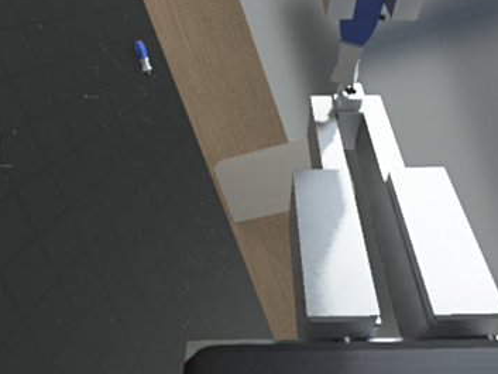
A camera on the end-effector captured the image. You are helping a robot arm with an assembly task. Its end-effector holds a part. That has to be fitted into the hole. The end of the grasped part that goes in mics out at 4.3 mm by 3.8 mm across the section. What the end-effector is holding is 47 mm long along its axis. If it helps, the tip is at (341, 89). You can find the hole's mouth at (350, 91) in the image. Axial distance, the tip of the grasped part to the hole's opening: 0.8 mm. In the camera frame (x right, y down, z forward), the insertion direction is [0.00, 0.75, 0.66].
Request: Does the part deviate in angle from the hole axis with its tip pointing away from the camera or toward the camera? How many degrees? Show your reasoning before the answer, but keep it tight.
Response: If it were straight, the part would be seen about 48° from end-on
It's seen about 54° from end-on
Its rear end leans 54 - 48 = 6° away from the camera, so its tip points toward the camera
=> 6 degrees toward
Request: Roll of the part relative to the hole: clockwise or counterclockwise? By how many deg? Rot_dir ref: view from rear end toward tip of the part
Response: Unclear from this view: probably between 40 degrees clockwise and 4 degrees counterclockwise. A closer look or another angle would help.
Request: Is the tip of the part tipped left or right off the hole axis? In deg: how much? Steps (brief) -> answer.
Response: Tip at (341, 89)
30 mm back along its center line: (358, 20)
If it were straight, that would be at (353, 24)
The difference has a component of 4.9 px right
At about 3.01 px/mm, that's 4.9 / 3.01 = 1.6 mm
Its rear end leans asin(1.6 / 30) = 3° that way, so its tip points left
=> 3 degrees left
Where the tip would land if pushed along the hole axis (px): (341, 91)
